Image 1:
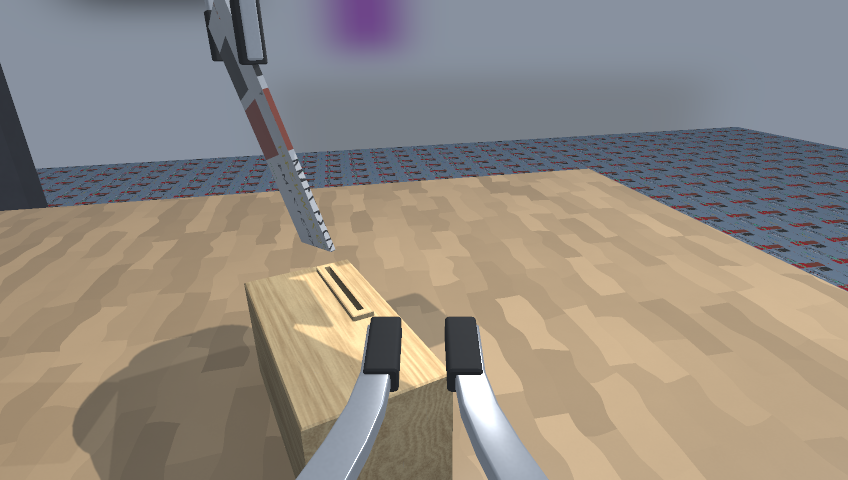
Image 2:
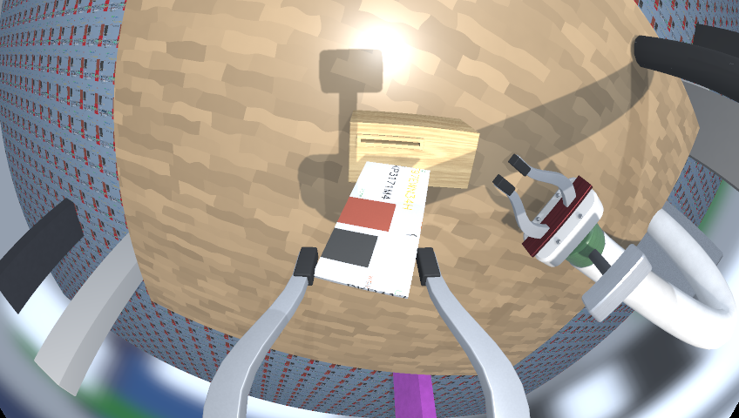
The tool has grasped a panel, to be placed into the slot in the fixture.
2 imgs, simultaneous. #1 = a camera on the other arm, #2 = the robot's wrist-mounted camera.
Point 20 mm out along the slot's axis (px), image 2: (393,150)

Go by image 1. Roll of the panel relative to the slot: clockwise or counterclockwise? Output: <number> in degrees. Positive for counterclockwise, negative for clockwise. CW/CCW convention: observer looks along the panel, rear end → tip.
3

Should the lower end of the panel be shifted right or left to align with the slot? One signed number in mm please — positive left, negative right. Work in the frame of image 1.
-8.8
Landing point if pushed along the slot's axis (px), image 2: (394,155)
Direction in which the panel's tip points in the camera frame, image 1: [0.33, 0.91, 0.24]

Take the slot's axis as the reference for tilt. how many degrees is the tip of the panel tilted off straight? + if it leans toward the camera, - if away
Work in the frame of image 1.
+11°

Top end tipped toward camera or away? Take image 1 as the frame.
away
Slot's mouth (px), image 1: (342,286)

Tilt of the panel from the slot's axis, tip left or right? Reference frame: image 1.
Right

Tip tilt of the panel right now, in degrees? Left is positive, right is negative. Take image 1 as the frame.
-16°

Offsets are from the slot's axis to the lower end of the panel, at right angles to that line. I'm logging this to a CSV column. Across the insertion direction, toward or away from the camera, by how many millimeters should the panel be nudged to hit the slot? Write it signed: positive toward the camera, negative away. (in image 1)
-6.6

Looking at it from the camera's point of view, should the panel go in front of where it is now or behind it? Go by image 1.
behind
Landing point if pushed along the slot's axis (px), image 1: (322,296)
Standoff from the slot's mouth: 23.6 mm
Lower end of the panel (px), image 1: (317,245)
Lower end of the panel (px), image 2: (397,166)
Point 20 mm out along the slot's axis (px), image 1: (338,245)
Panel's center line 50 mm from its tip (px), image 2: (382,216)
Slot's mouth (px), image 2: (390,142)
